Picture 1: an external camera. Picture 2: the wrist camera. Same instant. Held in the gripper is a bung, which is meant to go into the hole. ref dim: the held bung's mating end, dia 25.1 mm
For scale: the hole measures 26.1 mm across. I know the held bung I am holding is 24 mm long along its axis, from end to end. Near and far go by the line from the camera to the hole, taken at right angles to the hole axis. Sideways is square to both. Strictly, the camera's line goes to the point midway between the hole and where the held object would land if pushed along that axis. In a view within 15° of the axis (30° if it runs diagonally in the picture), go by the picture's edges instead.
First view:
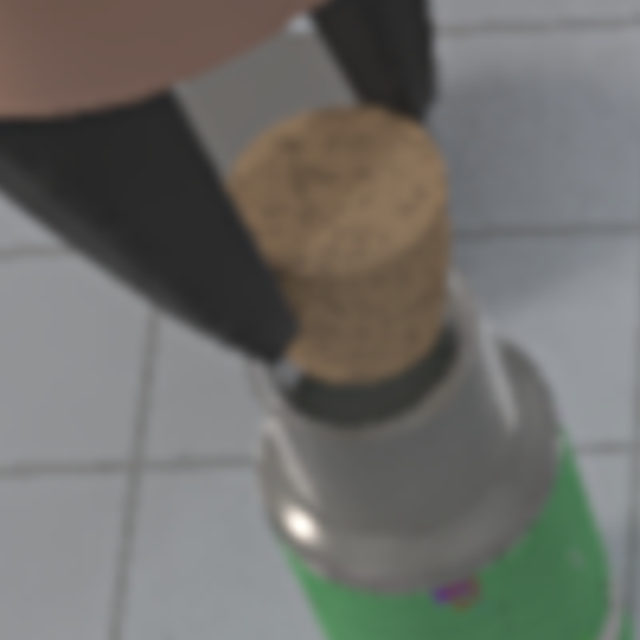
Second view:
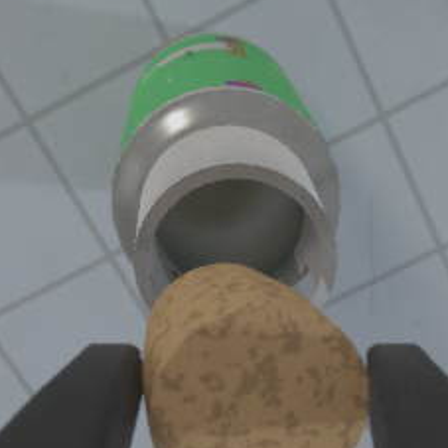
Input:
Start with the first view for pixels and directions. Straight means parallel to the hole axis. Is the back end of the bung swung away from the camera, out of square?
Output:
Yes
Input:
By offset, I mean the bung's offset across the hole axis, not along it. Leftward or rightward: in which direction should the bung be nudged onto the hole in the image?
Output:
Leftward
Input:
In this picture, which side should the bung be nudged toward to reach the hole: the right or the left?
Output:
It should be nudged toward the left.
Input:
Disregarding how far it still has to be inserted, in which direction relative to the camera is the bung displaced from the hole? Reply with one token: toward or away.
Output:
toward
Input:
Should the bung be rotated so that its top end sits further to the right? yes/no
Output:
no
